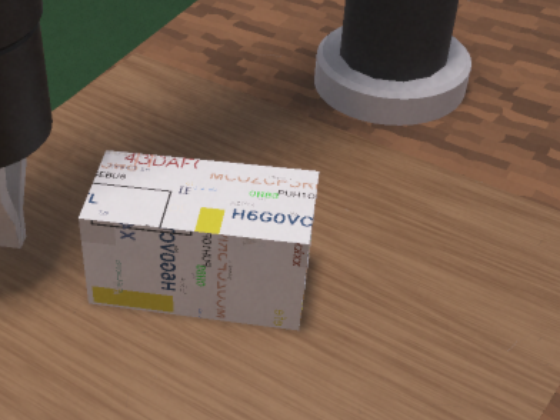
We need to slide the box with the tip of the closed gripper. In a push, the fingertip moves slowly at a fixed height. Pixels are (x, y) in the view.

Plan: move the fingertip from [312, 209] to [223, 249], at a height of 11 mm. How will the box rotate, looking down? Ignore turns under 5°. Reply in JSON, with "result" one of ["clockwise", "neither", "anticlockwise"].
{"result": "clockwise"}
